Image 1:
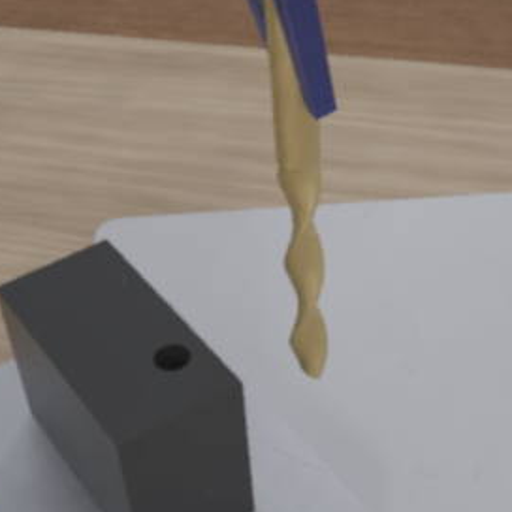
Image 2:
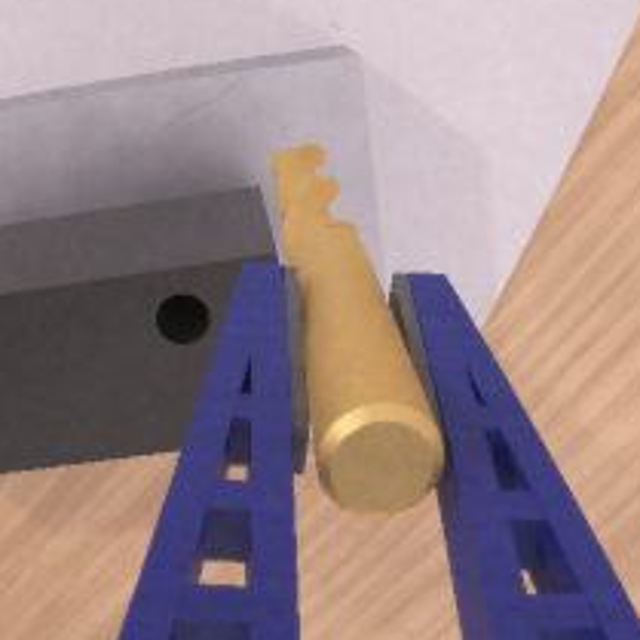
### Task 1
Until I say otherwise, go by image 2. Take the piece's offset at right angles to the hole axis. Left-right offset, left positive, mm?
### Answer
-25.3 mm

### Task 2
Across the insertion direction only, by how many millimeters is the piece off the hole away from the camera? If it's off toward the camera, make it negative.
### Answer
-27.4 mm

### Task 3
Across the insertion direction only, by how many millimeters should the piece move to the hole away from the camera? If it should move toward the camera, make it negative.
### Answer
+27.4 mm

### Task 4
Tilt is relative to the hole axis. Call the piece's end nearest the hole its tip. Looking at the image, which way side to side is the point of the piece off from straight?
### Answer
Right

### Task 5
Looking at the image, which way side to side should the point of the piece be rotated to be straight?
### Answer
Left
